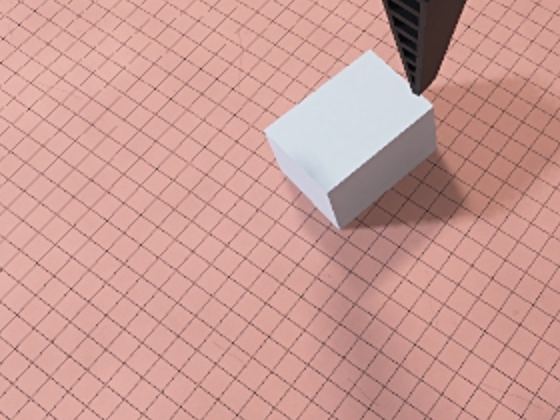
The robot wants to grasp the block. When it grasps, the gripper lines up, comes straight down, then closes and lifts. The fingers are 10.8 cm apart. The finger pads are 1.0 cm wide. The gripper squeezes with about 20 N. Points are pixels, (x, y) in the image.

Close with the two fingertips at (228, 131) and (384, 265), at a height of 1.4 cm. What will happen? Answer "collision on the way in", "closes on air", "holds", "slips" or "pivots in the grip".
holds
